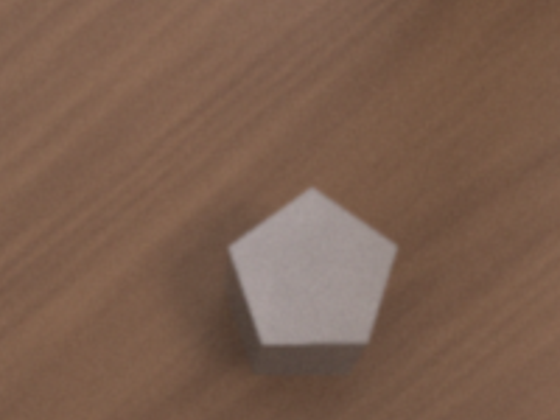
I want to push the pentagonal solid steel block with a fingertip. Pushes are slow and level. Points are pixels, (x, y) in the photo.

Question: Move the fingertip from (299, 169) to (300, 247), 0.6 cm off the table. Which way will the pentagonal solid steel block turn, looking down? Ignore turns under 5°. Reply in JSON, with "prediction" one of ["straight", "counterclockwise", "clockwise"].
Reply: {"prediction": "straight"}
